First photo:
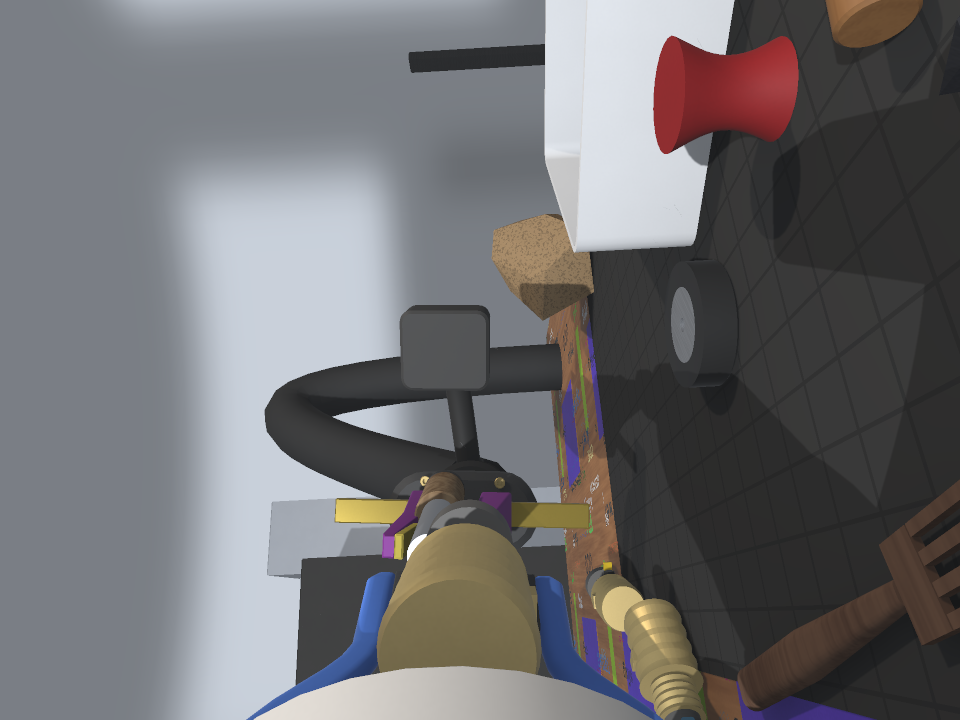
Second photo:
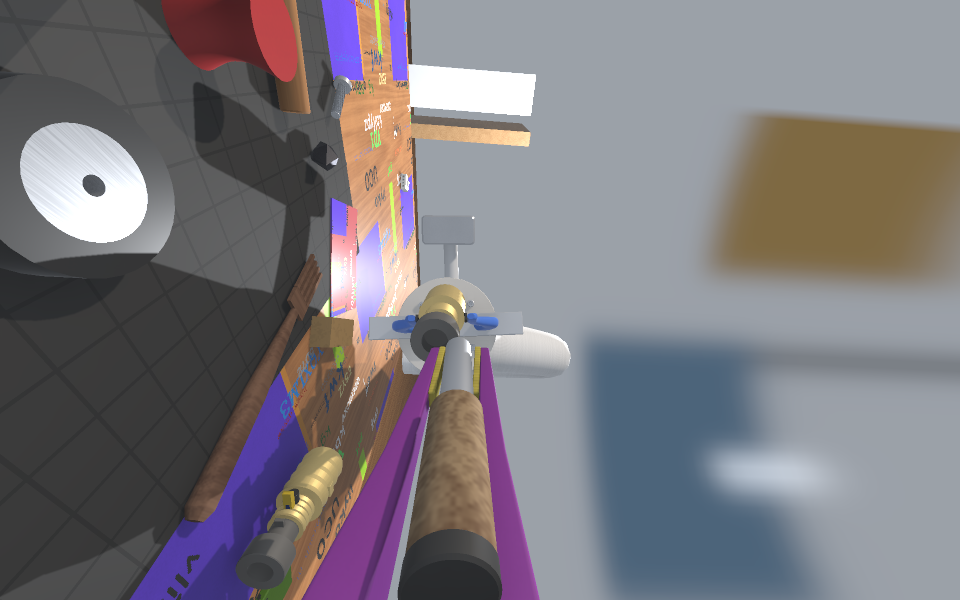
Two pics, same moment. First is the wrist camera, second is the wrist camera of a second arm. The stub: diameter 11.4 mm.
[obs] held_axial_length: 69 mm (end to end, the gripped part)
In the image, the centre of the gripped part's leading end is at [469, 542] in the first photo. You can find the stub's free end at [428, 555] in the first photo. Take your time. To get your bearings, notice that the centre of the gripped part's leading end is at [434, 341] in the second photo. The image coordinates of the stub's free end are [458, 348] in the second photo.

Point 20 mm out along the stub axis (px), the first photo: [423, 579]
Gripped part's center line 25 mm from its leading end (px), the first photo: [466, 571]
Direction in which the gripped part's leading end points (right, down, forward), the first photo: [0.01, 0.04, 1.00]
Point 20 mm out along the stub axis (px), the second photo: [458, 333]
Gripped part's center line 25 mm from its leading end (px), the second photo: [439, 323]
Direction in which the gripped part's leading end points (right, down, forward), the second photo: [0.03, 0.25, -0.97]
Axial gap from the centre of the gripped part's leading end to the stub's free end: 0.4 mm
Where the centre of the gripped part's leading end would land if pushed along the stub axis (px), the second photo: [434, 341]
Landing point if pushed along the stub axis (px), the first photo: [469, 541]
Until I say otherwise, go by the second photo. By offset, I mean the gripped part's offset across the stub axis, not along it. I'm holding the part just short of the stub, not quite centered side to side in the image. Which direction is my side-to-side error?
Leftward.
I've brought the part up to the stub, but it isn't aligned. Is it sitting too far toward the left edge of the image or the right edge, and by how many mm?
The left edge, 10.9 mm
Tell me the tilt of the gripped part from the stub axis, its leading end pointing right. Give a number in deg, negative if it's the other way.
-1.4
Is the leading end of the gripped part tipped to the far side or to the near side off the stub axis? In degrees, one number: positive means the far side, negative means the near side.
0.0
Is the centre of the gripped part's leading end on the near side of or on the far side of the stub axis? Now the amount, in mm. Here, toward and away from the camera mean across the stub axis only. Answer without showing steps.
2.2 mm to the near side
